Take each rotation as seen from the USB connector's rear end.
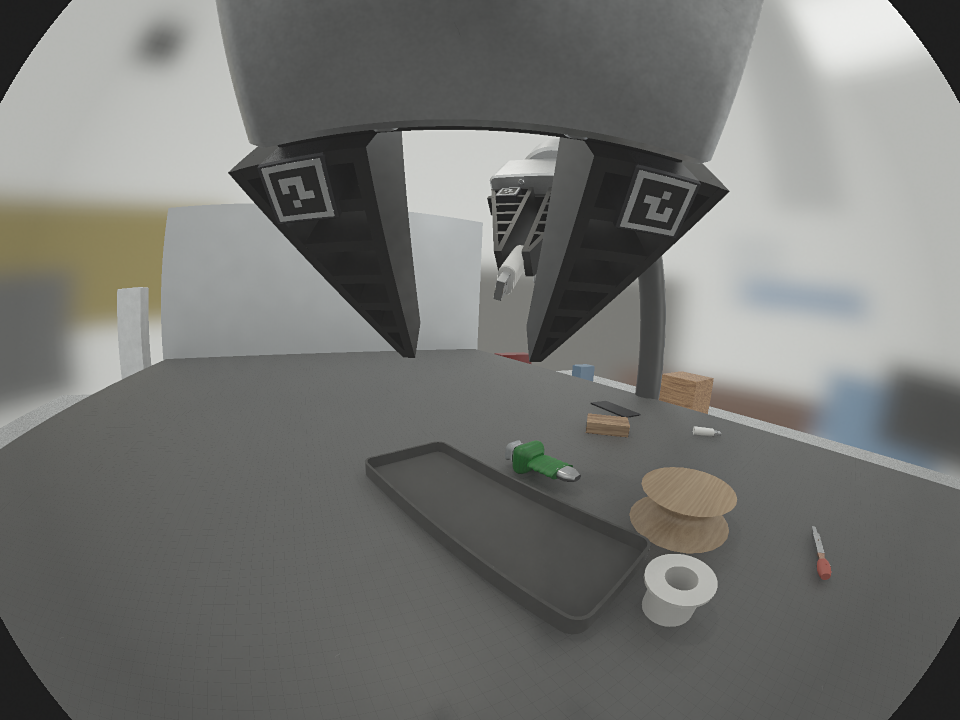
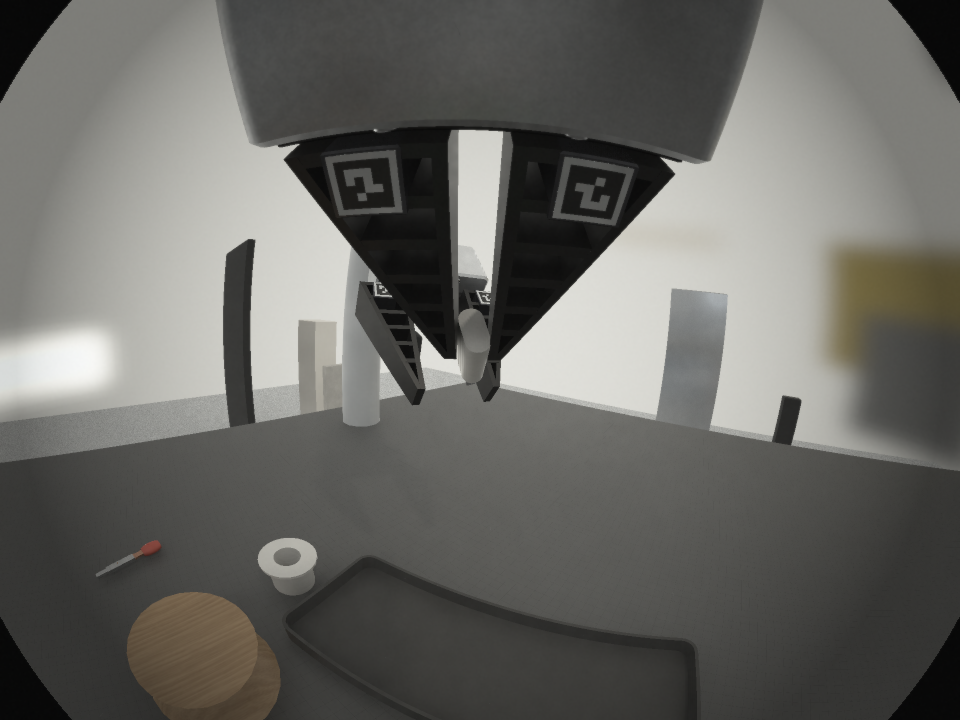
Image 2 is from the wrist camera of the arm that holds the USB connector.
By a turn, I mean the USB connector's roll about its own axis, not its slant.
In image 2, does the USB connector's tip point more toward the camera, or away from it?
away
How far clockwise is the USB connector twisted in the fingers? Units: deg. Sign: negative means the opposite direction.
-17
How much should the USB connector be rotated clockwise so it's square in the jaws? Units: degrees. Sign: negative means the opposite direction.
17
